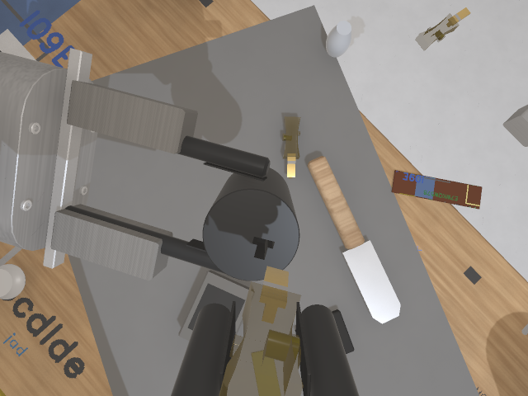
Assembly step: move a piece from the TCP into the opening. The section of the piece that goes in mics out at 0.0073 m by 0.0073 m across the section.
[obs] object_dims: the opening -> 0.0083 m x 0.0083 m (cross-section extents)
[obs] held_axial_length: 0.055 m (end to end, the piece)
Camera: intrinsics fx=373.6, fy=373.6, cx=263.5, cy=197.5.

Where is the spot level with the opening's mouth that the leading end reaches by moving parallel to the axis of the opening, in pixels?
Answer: [274, 252]

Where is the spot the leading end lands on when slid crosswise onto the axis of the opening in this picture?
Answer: [260, 274]

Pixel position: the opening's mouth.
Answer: [261, 248]

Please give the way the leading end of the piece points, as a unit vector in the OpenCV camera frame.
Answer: [0.09, -0.20, 0.98]

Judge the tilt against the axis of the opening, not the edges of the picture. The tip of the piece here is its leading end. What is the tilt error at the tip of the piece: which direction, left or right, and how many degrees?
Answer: Right, 4°

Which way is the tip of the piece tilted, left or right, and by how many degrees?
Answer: Right, 4 degrees

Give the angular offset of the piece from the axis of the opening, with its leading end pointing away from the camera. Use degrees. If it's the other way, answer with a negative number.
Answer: 2

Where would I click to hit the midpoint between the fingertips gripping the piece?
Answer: [265, 317]

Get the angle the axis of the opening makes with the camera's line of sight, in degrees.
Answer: 21

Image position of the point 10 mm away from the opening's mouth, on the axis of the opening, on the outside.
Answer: [261, 258]

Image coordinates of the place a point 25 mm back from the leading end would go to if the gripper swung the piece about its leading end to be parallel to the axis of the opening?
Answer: [277, 319]

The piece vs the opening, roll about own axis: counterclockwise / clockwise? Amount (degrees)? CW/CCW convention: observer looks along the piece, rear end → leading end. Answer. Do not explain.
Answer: 1° counterclockwise

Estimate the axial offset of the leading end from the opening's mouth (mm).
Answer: 23

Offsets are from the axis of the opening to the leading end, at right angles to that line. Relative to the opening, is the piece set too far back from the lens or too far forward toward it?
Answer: Too far back from the lens, 1 mm.

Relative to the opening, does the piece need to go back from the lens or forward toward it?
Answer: Forward toward the lens, 1 mm.

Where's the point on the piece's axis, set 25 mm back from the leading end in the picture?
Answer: [269, 317]

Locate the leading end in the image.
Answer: [275, 278]

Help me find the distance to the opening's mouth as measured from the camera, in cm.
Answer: 14.7 cm
